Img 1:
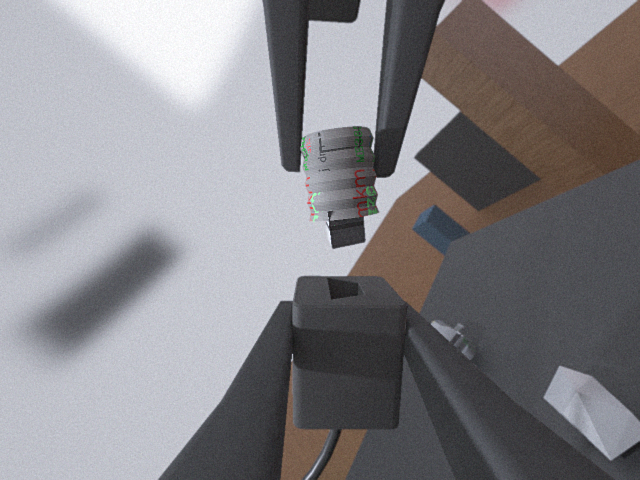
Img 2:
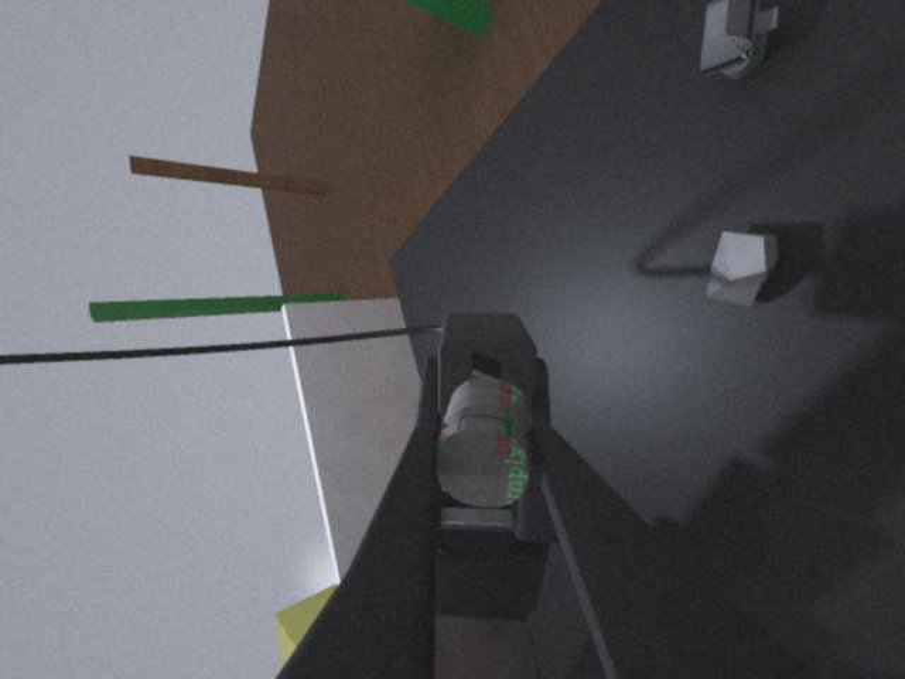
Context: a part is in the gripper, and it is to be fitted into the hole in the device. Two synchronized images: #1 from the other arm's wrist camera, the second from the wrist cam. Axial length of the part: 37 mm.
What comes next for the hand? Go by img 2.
Tilt the part's rear end 7 degrees right, pivoting on its tip. Then push it straight in.
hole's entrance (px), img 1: (345, 287)
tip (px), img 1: (345, 241)
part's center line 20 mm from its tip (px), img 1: (340, 186)
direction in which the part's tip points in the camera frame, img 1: [0.12, 0.98, 0.17]
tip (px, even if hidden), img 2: (489, 401)
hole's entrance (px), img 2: (487, 380)
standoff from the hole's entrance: 18 mm
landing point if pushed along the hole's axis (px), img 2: (486, 379)
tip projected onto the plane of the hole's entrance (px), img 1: (344, 287)
